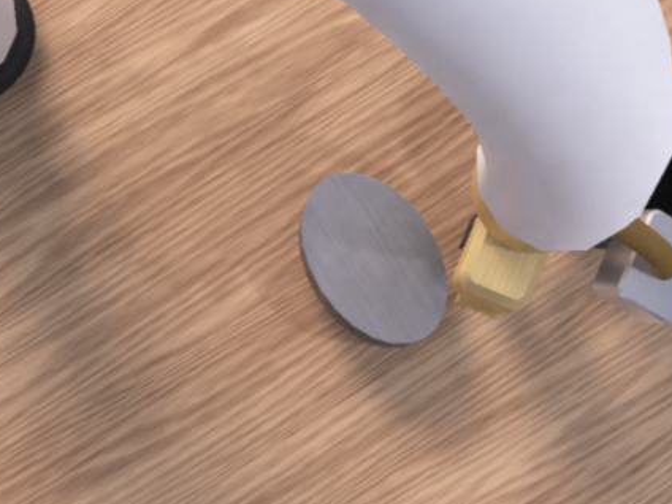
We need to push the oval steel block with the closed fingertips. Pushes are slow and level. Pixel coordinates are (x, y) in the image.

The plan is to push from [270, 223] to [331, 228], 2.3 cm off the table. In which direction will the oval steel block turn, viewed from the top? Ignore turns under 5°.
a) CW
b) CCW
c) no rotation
a
